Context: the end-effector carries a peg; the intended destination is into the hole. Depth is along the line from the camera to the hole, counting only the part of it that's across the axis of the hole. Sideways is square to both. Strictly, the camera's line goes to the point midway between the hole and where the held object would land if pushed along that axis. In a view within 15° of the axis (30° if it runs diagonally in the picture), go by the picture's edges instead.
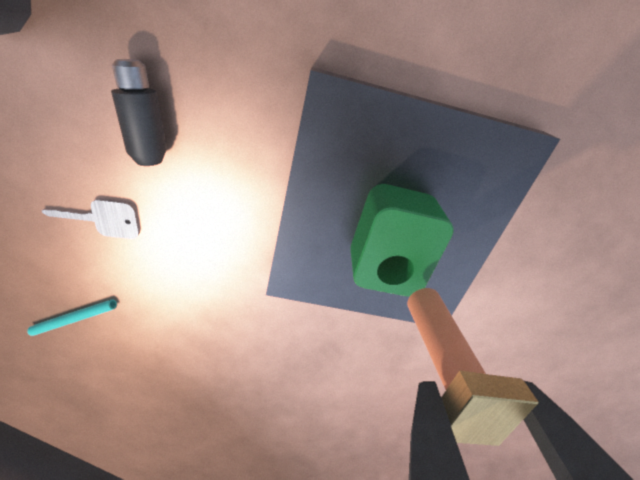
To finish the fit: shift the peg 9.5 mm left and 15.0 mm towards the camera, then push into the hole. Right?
Not yet. Tilt the peg's rear end 6 deg left, pivoting on its tip. Then make that move, and slide it straight in.
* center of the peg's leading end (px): [423, 300]
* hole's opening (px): [395, 270]
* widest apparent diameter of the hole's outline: 37 px
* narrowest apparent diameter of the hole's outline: 29 px
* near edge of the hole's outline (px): [390, 256]
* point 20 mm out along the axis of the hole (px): [402, 294]
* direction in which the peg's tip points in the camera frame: [-0.10, -0.50, 0.86]
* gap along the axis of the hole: 12.9 mm
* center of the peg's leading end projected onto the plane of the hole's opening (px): [418, 285]
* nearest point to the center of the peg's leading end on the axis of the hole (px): [399, 285]
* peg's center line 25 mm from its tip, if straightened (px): [436, 336]
